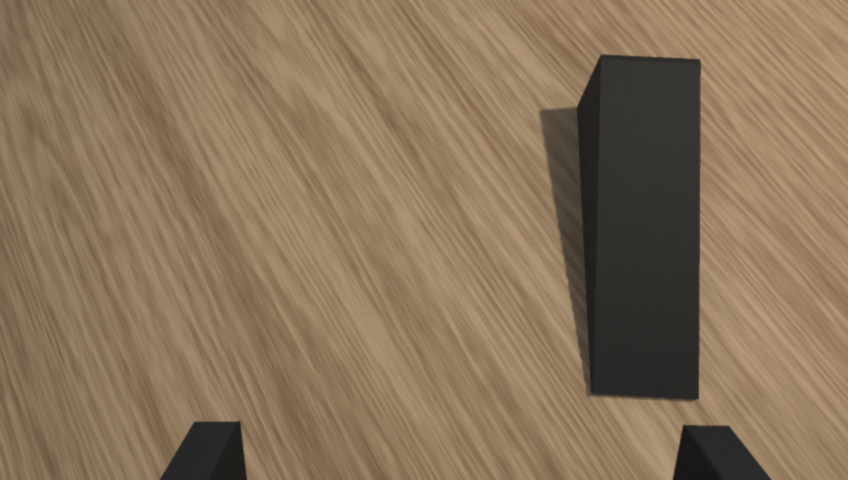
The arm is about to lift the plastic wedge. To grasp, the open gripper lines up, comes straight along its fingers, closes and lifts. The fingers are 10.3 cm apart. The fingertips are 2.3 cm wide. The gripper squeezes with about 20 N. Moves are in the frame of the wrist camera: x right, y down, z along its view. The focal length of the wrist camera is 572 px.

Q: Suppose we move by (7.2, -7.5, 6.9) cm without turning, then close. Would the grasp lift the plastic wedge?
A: Yes

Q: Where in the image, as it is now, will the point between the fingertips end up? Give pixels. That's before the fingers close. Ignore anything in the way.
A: (649, 180)

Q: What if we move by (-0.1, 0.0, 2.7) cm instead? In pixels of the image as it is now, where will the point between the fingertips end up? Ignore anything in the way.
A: (450, 426)

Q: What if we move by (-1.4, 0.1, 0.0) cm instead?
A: (400, 465)
